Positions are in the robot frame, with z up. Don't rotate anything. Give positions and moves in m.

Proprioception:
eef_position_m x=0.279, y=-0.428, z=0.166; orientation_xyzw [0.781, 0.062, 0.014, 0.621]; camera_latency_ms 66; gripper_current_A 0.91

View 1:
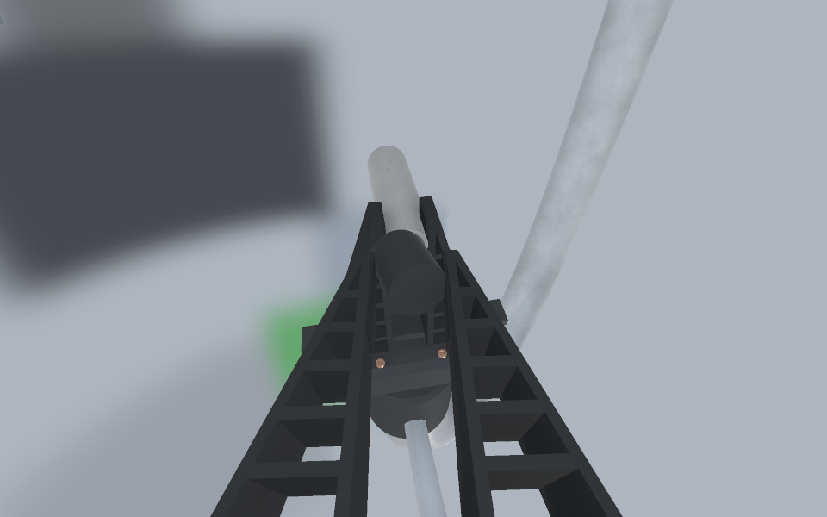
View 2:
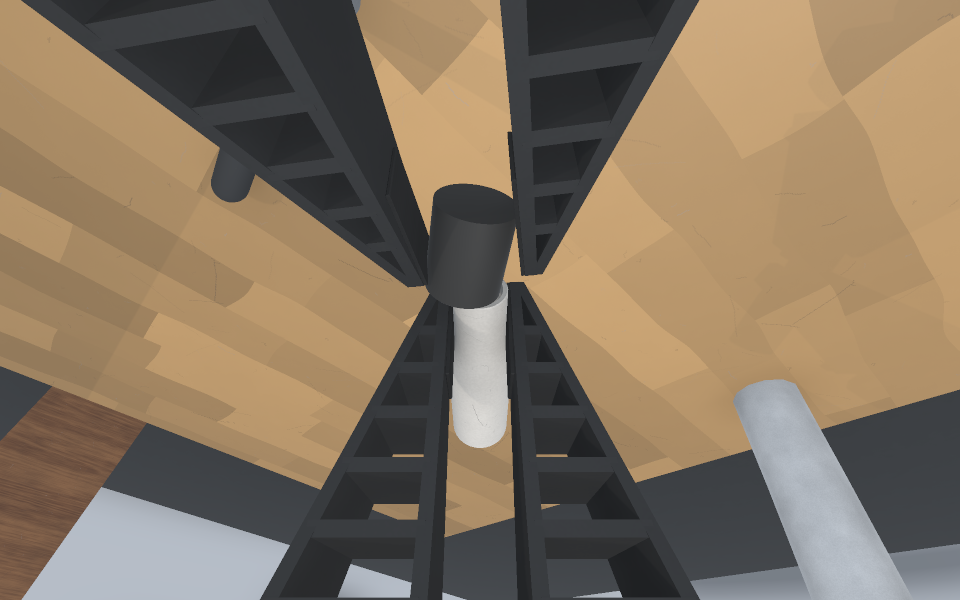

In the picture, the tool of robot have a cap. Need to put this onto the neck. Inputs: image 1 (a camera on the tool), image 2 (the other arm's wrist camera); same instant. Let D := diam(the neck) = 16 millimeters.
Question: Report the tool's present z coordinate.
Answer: 0.166

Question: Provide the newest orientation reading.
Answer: [0.781, 0.062, 0.014, 0.621]
